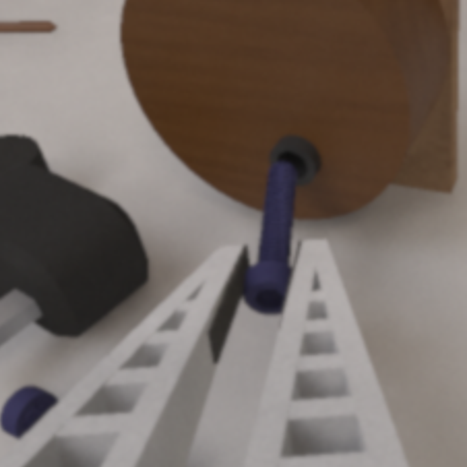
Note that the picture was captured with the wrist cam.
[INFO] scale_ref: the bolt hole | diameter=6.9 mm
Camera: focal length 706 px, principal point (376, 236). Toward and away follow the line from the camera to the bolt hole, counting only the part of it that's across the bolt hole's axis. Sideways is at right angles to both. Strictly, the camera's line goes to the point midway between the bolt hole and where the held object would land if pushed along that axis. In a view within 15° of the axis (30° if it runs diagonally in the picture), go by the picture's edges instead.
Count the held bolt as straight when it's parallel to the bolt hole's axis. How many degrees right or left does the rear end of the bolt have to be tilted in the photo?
18° left.

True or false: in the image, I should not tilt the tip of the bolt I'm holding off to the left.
True

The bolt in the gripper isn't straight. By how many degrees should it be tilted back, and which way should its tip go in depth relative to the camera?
13°, tip toward the camera

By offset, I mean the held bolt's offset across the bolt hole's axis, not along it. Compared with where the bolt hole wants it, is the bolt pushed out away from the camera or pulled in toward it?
Pushed out

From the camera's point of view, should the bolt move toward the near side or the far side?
Toward the near side.

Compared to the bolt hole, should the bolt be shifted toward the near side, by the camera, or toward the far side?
Toward the near side, 2 mm.
